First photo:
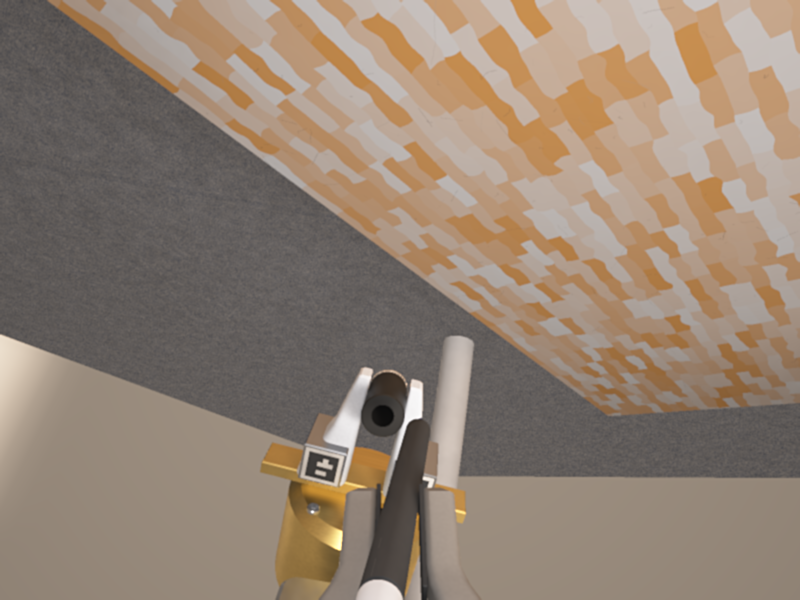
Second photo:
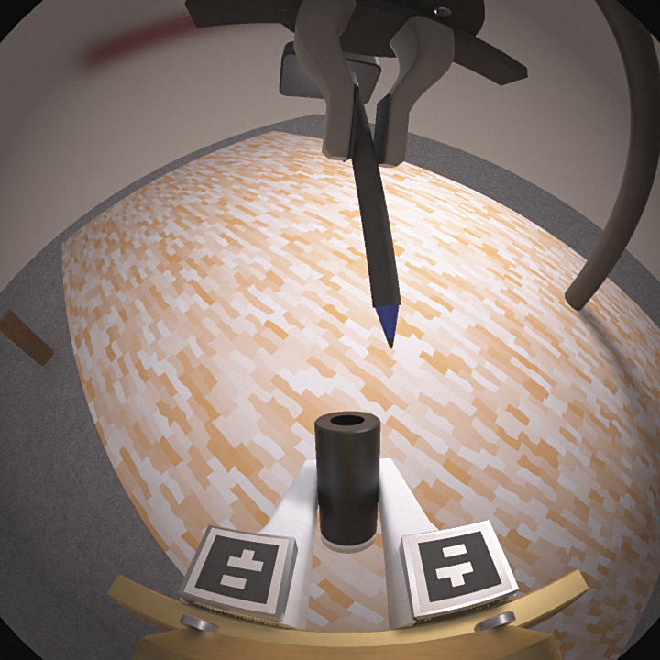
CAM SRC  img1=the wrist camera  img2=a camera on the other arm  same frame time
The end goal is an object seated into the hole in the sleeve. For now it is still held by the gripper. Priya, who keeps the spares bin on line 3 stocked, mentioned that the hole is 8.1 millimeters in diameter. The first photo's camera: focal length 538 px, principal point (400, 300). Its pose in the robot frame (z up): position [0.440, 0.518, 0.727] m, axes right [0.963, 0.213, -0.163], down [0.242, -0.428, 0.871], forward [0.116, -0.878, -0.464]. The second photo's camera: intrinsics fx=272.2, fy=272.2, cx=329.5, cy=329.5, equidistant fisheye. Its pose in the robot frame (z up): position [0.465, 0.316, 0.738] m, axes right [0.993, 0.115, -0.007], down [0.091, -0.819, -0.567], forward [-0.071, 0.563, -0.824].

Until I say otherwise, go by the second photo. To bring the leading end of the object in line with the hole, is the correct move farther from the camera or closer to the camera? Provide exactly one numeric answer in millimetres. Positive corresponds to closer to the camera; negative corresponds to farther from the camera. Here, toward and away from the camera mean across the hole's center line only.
9
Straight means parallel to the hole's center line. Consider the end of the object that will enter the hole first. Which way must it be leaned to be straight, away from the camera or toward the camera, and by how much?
Toward the camera, 2°
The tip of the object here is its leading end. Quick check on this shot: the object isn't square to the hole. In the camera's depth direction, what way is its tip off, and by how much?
Away from the camera, 2°
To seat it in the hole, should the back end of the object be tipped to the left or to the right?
right
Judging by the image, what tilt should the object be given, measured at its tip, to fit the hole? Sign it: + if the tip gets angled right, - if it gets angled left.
-4°
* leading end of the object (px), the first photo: (420, 418)
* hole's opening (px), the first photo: (382, 415)
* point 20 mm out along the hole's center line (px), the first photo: (378, 436)
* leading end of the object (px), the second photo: (391, 348)
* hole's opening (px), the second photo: (347, 420)
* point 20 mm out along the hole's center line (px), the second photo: (345, 334)
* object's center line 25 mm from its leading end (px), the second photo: (380, 252)
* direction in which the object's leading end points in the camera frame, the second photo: [0.11, 0.99, 0.01]
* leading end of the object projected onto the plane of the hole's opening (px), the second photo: (391, 409)
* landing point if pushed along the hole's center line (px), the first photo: (420, 403)
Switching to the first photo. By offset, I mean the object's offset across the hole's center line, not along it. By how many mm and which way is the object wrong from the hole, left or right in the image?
13 mm right
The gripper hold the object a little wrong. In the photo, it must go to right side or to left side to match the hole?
Left side
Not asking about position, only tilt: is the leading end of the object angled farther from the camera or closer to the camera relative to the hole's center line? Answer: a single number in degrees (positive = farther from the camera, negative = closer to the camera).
-1
